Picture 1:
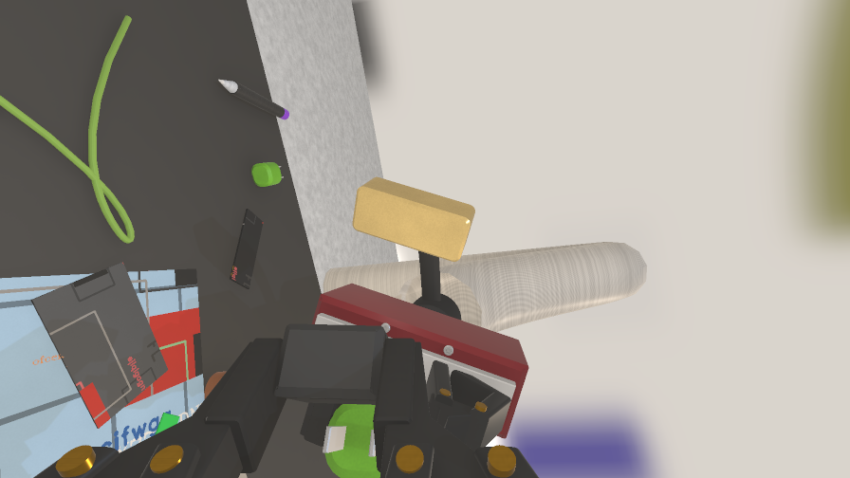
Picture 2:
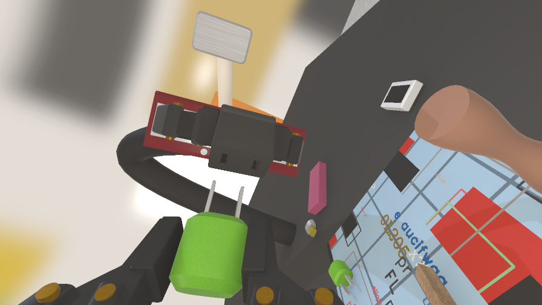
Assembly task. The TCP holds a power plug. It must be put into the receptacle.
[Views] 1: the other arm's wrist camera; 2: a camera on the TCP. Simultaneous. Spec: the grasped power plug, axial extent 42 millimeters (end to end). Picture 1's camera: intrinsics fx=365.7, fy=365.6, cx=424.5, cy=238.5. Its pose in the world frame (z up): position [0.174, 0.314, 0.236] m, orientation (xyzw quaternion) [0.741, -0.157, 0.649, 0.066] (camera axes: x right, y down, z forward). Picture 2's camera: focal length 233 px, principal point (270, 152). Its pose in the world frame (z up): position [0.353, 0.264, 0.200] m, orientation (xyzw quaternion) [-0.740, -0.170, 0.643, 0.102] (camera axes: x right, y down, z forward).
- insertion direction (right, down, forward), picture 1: [-0.02, -0.46, -0.89]
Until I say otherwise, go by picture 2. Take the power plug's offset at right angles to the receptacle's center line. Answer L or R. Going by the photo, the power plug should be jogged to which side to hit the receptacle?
R
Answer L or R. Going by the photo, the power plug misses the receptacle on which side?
L
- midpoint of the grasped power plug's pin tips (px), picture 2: (228, 186)
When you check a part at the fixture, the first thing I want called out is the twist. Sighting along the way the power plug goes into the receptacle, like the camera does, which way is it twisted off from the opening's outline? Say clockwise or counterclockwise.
counterclockwise
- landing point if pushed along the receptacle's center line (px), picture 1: (347, 441)
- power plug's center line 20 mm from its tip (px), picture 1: (364, 438)
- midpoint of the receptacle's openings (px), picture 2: (239, 162)
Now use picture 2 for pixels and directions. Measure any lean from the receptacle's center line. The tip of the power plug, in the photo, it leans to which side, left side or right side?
right
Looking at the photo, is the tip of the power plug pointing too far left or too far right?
It's pointing too far right.
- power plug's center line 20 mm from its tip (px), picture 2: (218, 229)
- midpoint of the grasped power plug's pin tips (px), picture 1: (349, 441)
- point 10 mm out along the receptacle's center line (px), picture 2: (236, 184)
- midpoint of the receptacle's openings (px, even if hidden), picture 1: (349, 372)
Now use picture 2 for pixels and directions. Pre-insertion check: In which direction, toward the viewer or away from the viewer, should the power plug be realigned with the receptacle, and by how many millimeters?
Toward the viewer, 17.2 mm
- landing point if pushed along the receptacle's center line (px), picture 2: (228, 182)
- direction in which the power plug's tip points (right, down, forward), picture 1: [-0.06, -0.45, -0.89]
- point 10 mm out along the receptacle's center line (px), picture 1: (356, 377)
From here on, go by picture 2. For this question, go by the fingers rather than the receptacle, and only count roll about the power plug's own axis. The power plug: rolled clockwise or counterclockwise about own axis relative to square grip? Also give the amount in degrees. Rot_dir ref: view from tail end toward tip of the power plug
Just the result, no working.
15° clockwise
